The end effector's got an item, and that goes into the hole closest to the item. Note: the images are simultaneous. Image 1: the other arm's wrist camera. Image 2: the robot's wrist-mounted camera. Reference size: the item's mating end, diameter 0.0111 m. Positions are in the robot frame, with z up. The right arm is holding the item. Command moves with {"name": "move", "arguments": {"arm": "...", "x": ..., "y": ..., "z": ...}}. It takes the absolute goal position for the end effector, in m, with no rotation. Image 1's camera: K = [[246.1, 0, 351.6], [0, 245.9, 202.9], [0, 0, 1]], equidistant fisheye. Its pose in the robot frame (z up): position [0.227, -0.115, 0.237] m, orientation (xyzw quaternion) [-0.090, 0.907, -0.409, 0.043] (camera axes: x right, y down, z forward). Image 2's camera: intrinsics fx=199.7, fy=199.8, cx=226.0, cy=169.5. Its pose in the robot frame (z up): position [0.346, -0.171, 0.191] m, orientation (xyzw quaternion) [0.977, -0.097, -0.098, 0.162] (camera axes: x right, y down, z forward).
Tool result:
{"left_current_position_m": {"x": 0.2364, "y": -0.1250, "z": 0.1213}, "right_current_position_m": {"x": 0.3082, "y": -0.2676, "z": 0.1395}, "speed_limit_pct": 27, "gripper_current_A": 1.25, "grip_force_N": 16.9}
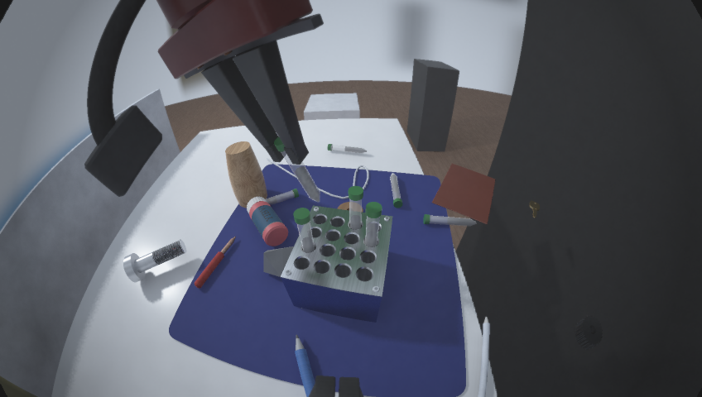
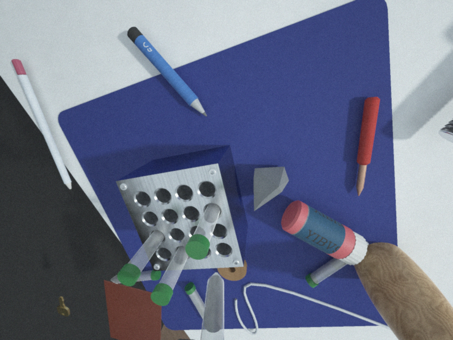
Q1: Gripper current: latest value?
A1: 1.25 A

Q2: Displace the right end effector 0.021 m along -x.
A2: {"name": "move", "arguments": {"arm": "right", "x": 0.2872, "y": -0.2676, "z": 0.1395}}
